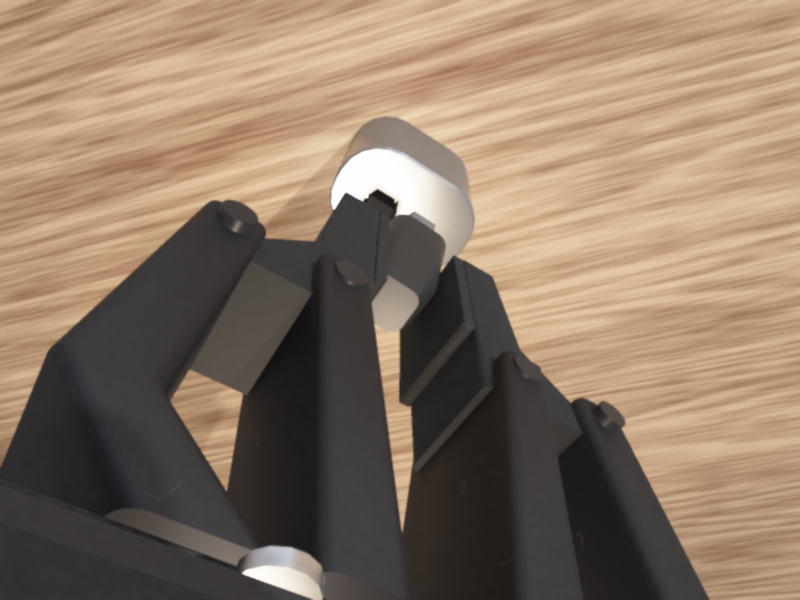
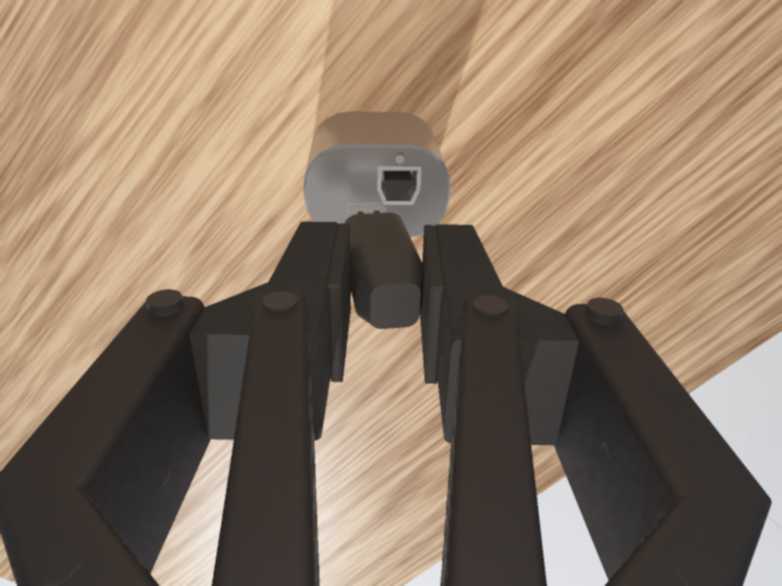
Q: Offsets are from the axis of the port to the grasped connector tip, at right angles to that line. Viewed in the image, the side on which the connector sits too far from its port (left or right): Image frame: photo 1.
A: Right

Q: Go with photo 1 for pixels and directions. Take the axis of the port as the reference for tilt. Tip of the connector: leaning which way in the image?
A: Right

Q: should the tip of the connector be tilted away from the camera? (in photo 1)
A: no
